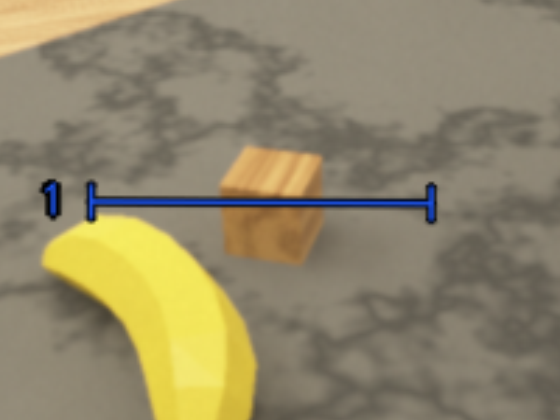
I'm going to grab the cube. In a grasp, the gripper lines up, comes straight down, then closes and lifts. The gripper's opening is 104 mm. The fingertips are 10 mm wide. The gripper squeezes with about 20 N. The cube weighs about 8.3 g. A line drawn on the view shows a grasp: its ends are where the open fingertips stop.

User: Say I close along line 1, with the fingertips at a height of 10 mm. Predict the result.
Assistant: It's held firmly, and lifts cleanly.
